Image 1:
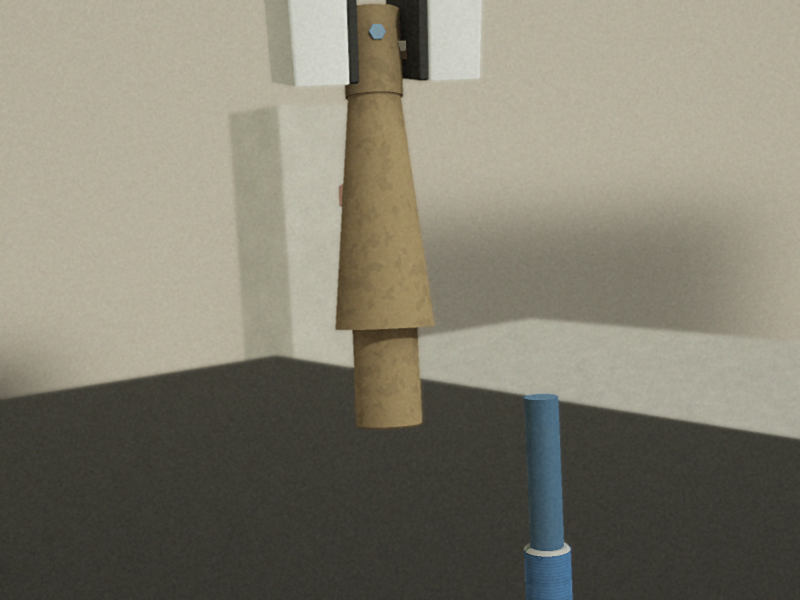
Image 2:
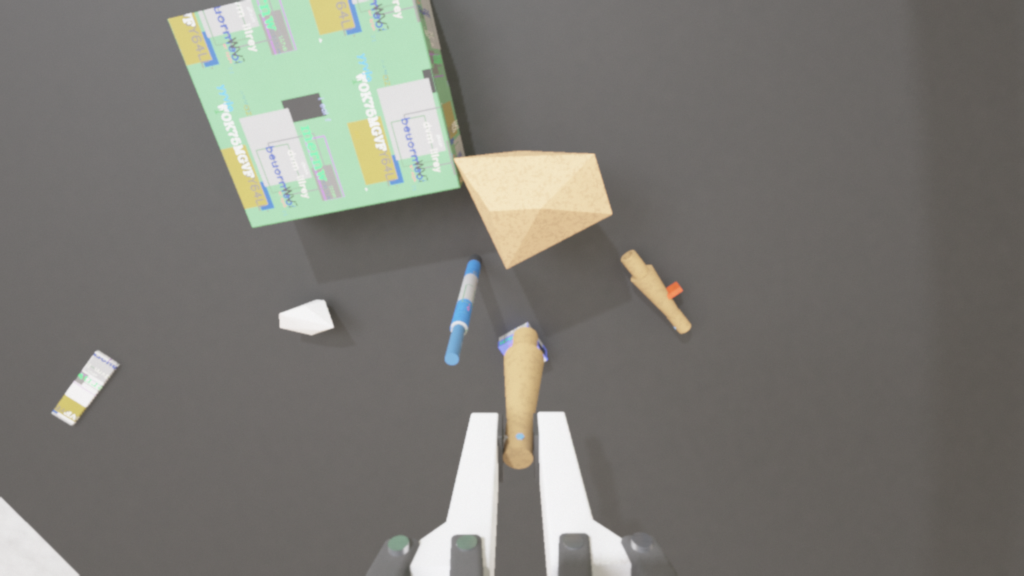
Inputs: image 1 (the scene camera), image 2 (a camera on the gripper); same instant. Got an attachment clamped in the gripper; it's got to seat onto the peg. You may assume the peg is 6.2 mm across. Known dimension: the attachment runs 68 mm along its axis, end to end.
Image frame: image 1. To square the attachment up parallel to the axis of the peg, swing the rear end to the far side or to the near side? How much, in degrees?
6° to the near side

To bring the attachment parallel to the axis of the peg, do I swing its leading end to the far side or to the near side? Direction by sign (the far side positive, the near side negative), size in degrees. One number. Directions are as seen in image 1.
6

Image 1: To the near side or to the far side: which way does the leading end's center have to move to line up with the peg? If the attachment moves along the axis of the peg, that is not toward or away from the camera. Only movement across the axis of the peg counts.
far side

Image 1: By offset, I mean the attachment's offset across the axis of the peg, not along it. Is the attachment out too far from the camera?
No
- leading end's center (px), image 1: (389, 425)
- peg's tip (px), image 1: (541, 396)
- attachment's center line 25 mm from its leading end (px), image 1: (382, 274)
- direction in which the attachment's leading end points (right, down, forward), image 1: [0.05, 1.00, -0.01]
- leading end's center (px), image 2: (525, 336)
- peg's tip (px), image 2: (451, 359)
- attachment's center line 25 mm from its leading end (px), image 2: (523, 373)
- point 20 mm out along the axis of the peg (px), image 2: (445, 384)
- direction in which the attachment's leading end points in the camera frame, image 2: [0.06, -0.49, 0.87]
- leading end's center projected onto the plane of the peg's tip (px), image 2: (525, 336)
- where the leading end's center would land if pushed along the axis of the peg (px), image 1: (389, 429)
